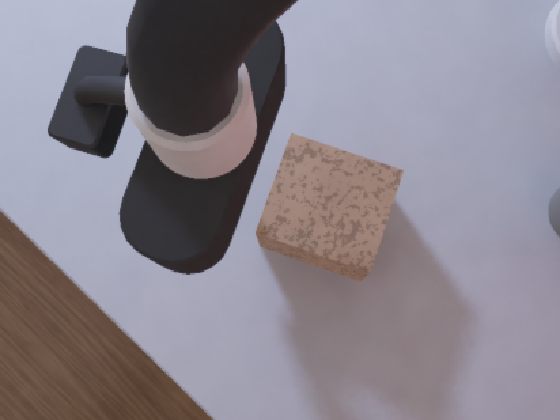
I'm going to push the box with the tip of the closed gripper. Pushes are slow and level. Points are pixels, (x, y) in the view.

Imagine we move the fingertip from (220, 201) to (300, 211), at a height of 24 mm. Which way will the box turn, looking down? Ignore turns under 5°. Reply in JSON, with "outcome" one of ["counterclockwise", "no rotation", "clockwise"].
{"outcome": "no rotation"}
